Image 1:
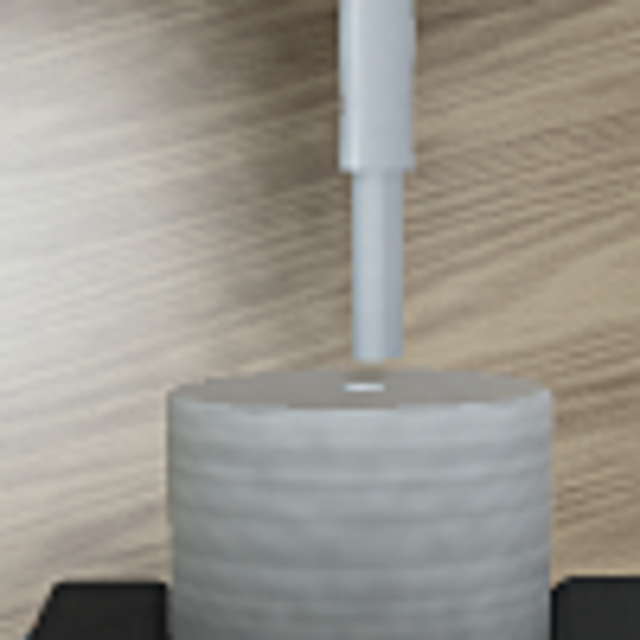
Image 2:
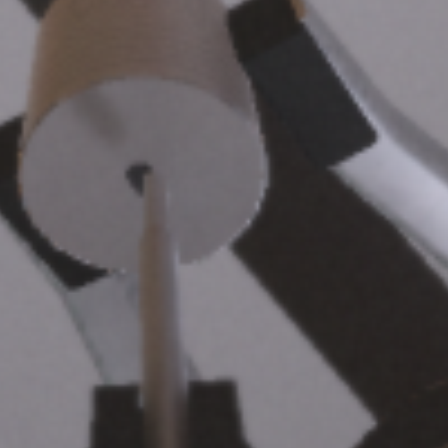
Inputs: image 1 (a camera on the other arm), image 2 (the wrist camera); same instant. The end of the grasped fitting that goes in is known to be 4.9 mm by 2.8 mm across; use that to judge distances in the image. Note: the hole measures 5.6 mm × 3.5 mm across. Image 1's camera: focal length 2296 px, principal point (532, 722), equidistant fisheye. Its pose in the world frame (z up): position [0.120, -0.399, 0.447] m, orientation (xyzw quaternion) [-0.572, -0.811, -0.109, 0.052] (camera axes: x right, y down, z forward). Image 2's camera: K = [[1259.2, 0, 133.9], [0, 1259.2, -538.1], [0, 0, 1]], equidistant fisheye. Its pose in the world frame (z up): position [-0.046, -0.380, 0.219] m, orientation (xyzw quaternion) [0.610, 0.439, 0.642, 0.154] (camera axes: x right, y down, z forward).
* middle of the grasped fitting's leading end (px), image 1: (377, 357)
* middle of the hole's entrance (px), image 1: (362, 387)
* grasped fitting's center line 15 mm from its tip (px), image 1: (377, 166)
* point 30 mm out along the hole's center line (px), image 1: (361, 4)
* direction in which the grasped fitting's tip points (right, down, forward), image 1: [-0.01, 0.97, 0.25]
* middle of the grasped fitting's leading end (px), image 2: (154, 187)
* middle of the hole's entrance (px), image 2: (144, 180)
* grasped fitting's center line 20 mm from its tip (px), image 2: (159, 283)
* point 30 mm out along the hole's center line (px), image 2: (150, 329)
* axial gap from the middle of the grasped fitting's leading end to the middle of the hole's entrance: 2.3 mm
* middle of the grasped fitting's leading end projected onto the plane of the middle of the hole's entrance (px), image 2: (153, 177)
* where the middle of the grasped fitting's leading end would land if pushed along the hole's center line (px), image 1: (377, 387)
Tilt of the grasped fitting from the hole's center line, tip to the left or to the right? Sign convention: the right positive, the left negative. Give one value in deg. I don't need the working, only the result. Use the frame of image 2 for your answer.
0
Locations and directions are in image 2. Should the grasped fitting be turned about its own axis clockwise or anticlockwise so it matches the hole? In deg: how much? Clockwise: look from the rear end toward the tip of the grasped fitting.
Unclear from this view: probably between 19° anticlockwise and 52° anticlockwise. I'd look again from closer, or from another side.
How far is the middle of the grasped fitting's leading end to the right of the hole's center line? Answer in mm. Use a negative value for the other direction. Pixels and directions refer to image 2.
1.1
